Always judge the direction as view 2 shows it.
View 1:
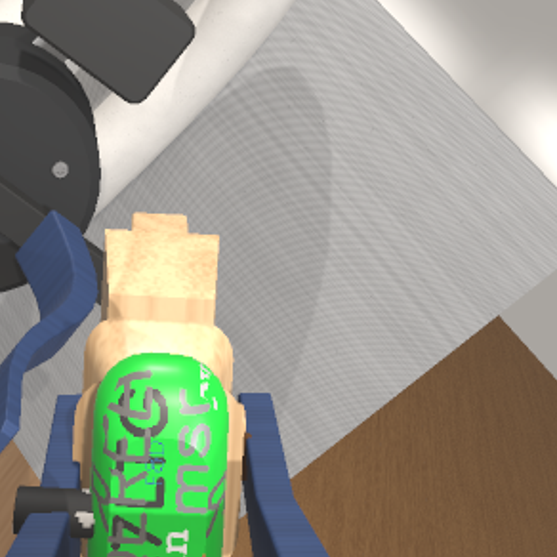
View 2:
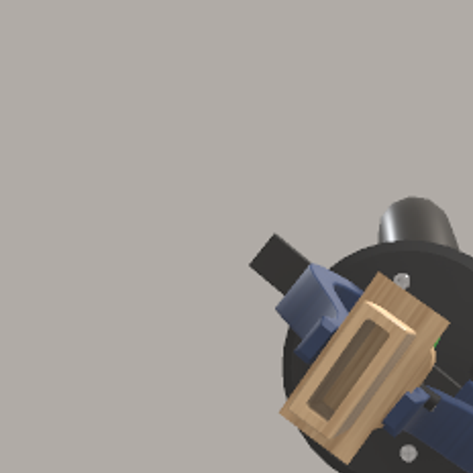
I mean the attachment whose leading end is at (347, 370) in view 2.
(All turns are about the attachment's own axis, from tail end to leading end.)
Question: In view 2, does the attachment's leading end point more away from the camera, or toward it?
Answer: toward
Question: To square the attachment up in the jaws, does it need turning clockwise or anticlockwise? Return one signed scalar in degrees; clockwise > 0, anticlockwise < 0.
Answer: +4
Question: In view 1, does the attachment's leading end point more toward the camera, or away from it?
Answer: away
